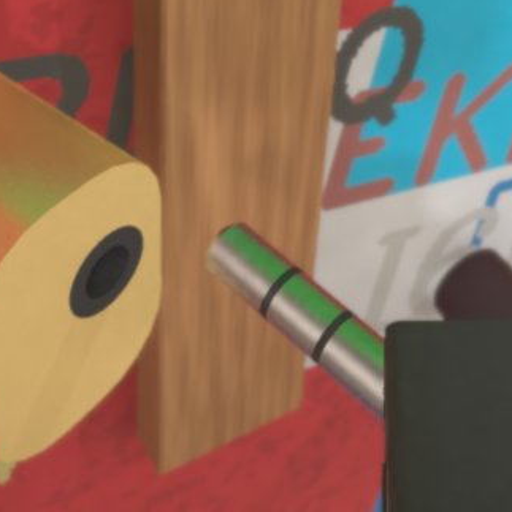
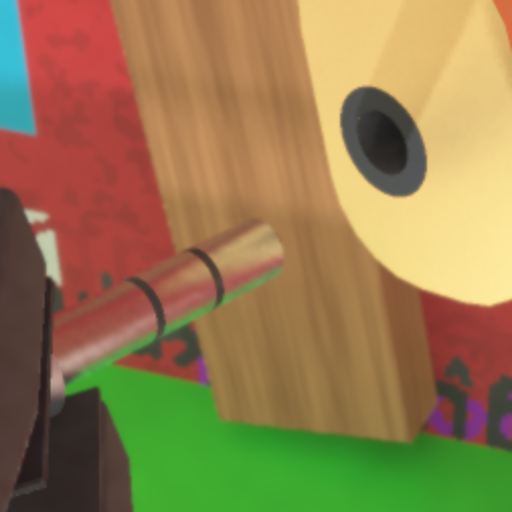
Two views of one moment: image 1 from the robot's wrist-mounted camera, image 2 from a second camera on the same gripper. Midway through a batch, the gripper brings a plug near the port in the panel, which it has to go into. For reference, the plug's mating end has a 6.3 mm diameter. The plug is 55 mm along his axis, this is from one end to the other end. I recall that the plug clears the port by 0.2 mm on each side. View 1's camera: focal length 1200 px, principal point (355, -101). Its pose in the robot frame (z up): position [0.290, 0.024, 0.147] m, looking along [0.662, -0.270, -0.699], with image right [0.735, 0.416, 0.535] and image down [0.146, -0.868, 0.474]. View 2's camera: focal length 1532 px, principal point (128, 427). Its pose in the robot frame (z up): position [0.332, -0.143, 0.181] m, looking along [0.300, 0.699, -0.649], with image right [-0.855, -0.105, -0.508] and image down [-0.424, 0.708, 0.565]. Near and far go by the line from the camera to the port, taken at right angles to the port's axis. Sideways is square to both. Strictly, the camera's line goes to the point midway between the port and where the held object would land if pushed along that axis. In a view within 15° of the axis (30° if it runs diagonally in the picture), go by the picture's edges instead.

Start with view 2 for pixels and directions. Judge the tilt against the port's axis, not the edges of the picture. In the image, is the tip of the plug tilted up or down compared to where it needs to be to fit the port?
down
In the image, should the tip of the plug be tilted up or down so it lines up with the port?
up
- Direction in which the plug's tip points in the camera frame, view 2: [0.76, -0.42, 0.50]
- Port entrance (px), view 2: (382, 142)
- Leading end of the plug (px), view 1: (221, 241)
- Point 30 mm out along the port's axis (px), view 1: (315, 417)
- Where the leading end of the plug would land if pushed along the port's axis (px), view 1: (147, 193)
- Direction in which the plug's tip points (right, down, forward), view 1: [-0.76, -0.47, 0.46]
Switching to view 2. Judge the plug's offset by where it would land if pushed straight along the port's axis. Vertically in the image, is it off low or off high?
Low
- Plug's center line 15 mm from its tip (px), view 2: (154, 302)
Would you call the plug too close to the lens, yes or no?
No
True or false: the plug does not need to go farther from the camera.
True
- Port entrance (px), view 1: (107, 271)
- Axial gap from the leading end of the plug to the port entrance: 11.2 mm
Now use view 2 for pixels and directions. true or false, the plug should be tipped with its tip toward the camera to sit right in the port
true
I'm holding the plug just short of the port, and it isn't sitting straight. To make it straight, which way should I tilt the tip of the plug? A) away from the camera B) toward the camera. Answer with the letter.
B
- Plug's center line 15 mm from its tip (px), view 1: (321, 326)
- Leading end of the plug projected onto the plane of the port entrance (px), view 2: (348, 196)
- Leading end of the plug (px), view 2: (267, 244)
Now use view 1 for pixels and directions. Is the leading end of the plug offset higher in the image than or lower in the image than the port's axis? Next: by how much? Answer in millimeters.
9.5 mm higher
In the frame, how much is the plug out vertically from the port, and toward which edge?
9.5 mm, toward the top edge
